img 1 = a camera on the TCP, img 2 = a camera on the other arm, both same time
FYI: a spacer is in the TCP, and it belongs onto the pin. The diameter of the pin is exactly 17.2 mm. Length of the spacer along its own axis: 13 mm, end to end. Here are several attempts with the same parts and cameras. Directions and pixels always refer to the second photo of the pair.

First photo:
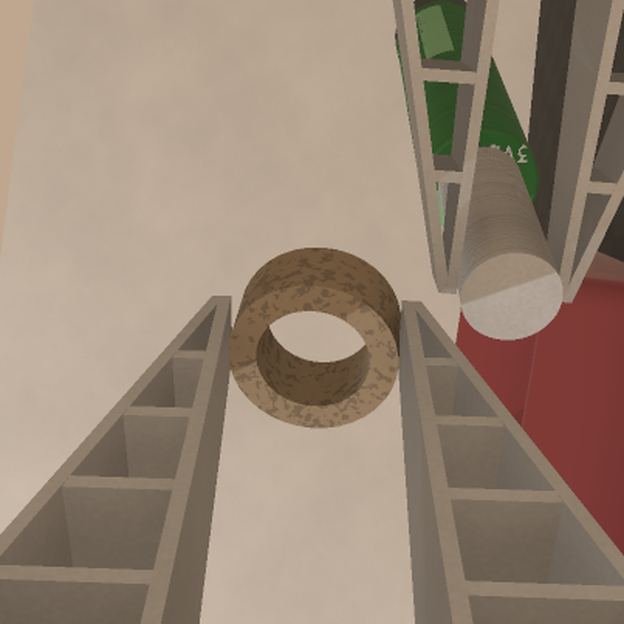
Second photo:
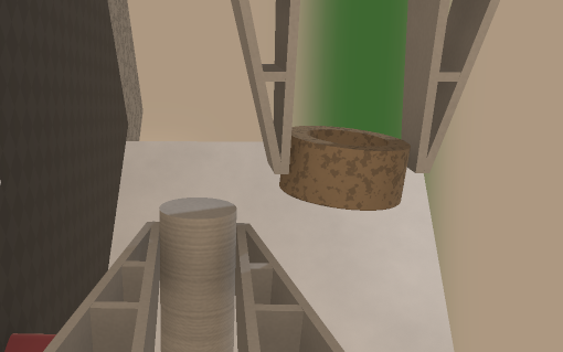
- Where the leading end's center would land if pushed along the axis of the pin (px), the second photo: (338, 202)
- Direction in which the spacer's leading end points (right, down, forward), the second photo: [-0.09, 0.95, 0.30]

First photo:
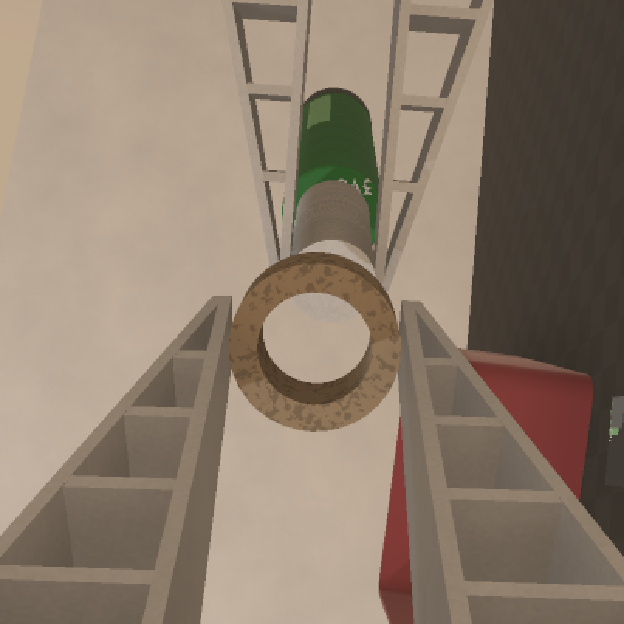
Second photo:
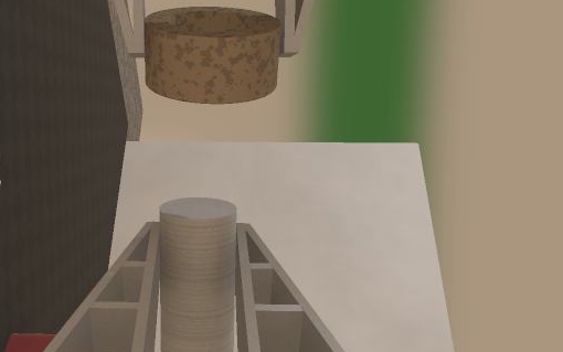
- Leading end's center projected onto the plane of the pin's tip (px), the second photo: (209, 208)
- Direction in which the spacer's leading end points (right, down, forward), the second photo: [-0.03, 0.88, 0.47]

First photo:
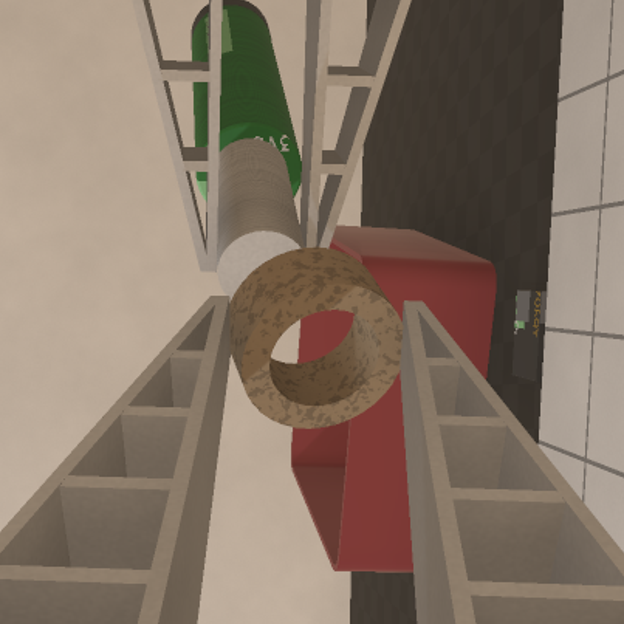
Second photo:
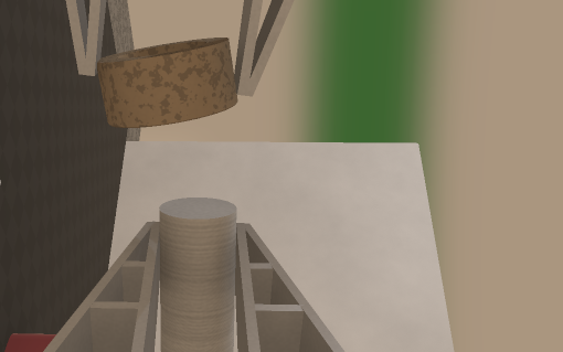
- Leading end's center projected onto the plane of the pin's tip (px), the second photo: (173, 211)
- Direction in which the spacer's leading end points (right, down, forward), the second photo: [0.16, 0.94, 0.32]

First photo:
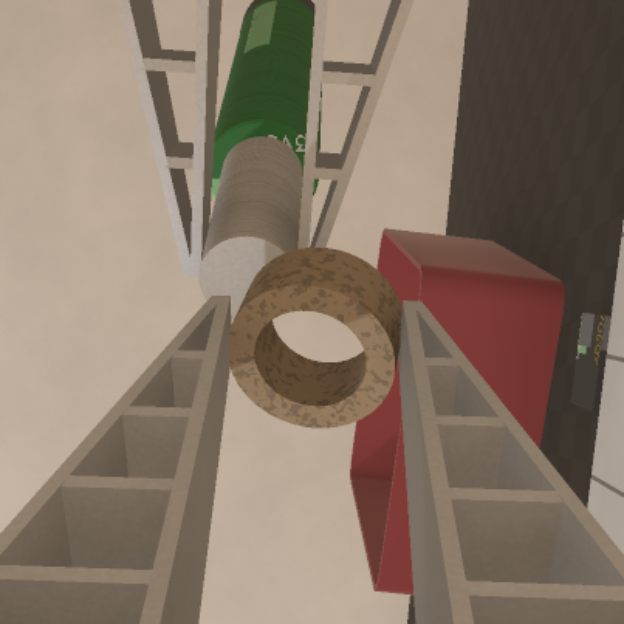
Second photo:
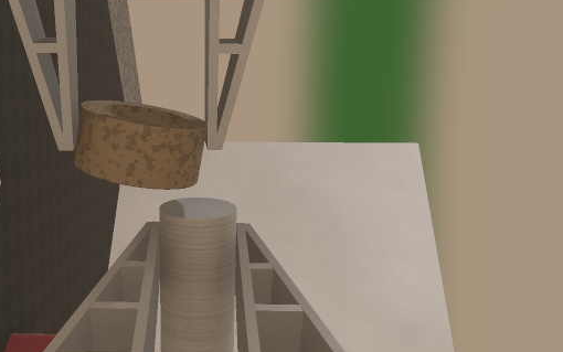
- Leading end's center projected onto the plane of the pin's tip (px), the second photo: (137, 204)
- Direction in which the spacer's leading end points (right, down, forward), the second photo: [-0.17, 0.94, 0.29]
